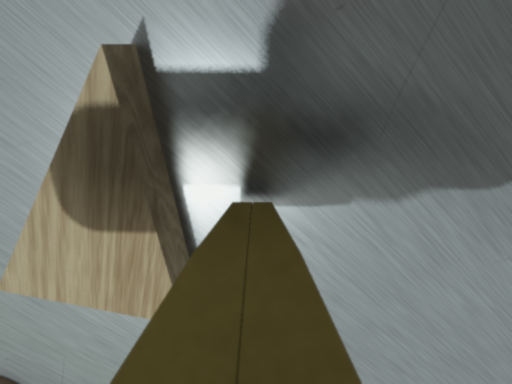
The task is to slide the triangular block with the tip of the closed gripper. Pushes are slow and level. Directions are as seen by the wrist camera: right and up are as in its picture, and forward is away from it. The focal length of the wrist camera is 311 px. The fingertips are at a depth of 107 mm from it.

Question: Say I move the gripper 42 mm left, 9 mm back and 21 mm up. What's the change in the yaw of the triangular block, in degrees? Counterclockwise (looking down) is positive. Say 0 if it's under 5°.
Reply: 28

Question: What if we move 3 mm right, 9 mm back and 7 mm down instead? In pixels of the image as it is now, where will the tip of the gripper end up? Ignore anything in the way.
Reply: [261, 234]
